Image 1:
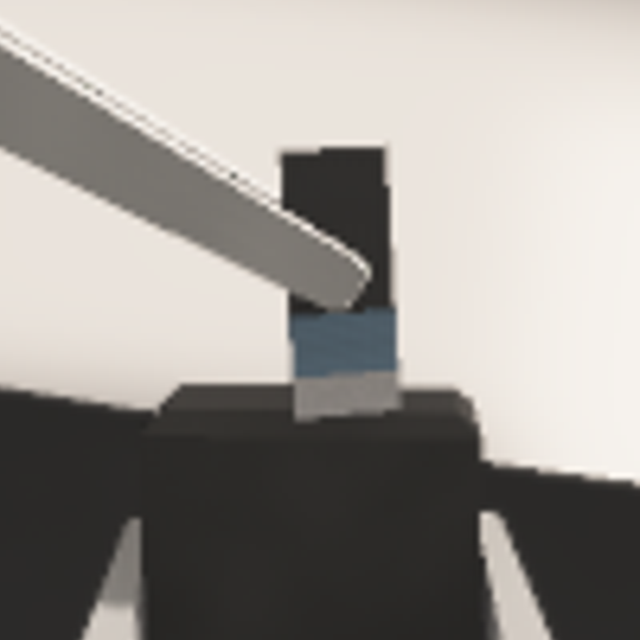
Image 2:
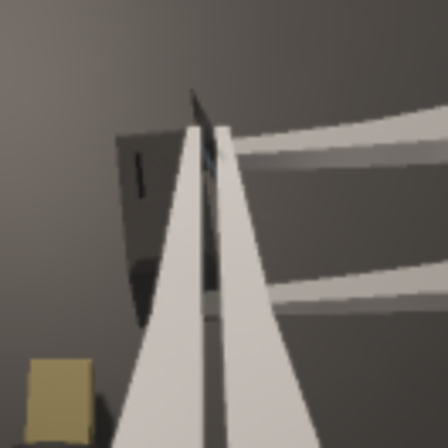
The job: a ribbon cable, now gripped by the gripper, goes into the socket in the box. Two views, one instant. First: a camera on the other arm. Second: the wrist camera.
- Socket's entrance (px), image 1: (362, 389)
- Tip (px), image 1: (347, 414)
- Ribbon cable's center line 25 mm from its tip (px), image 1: (333, 161)
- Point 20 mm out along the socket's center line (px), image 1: (361, 204)
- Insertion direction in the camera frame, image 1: [0.00, 1.00, 0.07]
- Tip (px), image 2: (210, 171)
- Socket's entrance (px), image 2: (139, 175)
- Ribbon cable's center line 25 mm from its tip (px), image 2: (203, 113)
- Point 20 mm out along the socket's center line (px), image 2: (133, 125)
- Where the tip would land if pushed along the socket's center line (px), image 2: (210, 172)
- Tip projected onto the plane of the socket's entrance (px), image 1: (347, 417)

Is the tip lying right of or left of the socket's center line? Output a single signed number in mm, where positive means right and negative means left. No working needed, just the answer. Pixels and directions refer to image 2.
+15

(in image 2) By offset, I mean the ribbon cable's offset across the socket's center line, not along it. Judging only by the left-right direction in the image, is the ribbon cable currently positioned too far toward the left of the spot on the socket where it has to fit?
No

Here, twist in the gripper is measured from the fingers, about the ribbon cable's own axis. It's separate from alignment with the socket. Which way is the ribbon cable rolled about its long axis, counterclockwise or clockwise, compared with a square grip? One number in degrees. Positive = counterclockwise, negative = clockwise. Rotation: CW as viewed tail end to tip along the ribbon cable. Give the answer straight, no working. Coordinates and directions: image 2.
+24

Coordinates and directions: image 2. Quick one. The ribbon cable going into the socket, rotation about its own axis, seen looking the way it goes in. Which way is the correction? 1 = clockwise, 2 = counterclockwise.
1

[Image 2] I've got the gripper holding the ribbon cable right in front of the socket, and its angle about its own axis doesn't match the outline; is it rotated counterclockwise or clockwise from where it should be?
It's rotated 17° counterclockwise from where it should be.

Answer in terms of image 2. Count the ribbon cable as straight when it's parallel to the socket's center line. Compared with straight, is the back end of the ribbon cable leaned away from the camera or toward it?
Toward the camera

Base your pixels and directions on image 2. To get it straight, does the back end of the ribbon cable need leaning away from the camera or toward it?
Away from the camera
